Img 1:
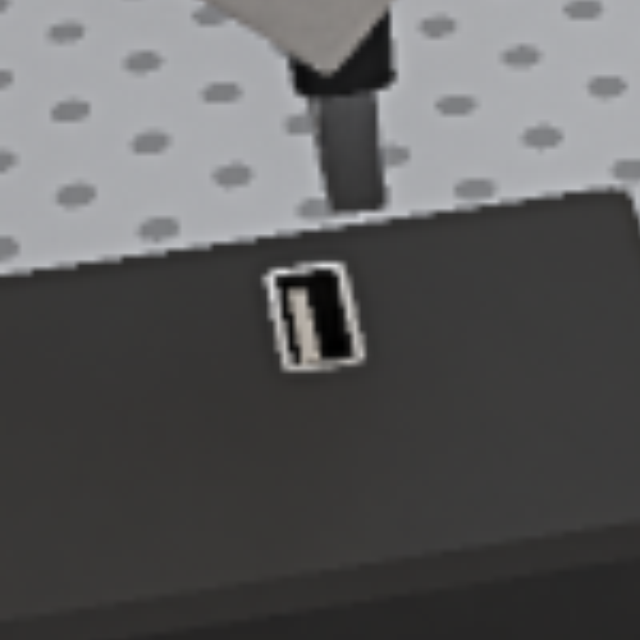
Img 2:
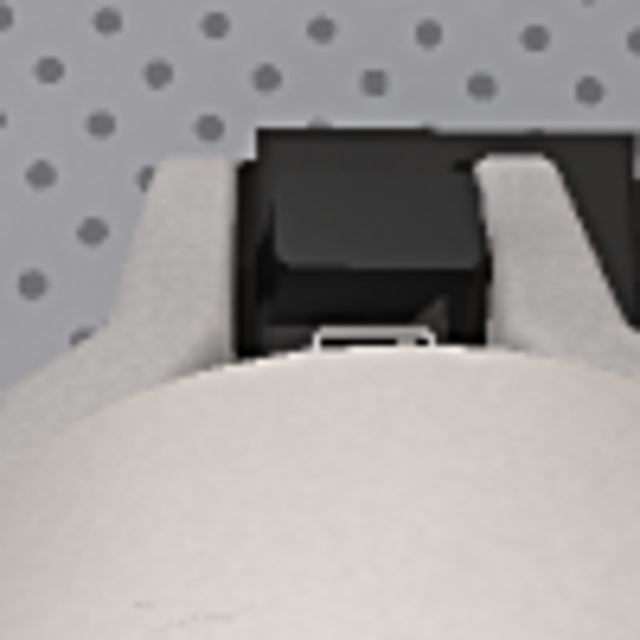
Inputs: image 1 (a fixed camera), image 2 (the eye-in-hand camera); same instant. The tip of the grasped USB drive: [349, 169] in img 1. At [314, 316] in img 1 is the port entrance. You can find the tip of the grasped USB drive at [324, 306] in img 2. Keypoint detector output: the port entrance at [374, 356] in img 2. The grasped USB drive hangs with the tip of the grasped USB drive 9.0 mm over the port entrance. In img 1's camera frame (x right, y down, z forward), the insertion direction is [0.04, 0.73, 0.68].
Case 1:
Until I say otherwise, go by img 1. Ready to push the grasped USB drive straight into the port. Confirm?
Not yet. Tilt the grasped USB drive's top 3 degrees away from the camera, pivoting on its leading end. Move the grasped USB drive 4.1 mm left and 6.4 mm towards the camera. Then slide it straight in.
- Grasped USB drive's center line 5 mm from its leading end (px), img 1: [342, 115]
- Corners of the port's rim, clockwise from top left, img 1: [274, 276], [335, 267], [355, 358], [292, 367]
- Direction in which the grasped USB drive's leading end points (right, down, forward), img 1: [0.03, 0.70, 0.72]
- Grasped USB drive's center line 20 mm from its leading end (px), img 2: [343, 276]
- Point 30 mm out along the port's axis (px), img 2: [400, 320]
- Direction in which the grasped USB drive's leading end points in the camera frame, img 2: [-0.07, 0.25, 0.97]
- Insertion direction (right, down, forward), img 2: [-0.02, 0.25, 0.97]
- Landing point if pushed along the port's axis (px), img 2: [320, 318]
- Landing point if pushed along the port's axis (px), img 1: [360, 263]
